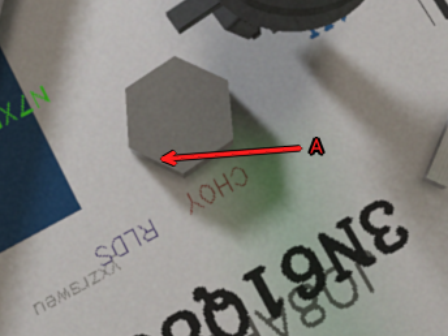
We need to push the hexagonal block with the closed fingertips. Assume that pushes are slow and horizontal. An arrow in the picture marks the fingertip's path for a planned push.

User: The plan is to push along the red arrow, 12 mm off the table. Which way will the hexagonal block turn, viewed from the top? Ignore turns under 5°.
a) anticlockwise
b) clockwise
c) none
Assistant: b
